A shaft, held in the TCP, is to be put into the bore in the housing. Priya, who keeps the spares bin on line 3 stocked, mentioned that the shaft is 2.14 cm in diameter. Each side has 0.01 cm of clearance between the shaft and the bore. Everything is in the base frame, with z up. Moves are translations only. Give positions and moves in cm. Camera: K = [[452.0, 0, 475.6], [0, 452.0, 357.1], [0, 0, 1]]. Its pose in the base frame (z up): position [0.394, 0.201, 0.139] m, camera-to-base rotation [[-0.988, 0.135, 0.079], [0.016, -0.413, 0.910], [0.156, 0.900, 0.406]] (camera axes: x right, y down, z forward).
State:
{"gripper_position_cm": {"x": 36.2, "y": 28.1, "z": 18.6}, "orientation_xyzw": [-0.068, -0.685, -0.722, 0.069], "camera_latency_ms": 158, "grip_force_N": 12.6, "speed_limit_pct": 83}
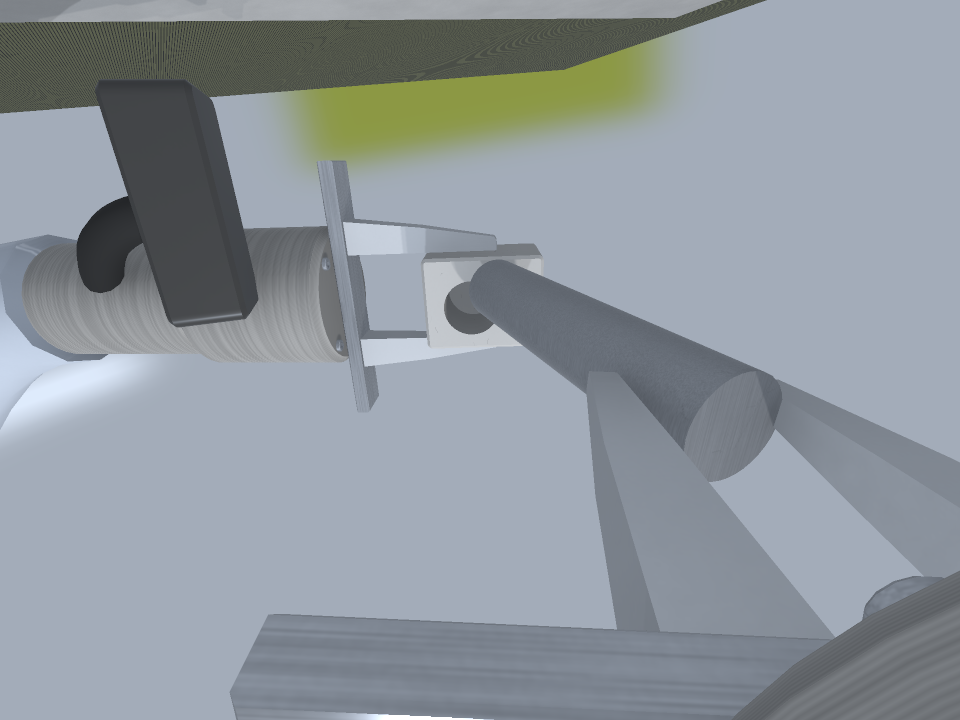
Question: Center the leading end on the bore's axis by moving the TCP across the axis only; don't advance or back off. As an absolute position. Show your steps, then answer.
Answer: Now at {"x": 36.2, "y": 28.1, "z": 18.6}
Move by {"x": 1.1, "y": 0.0, "z": 0.8}
x: 36.2 + 1.1 = 37.3
y: 28.1 + 0.0 = 28.1
z: 18.6 + 0.8 = 19.4
Answer: {"x": 37.3, "y": 28.1, "z": 19.4}
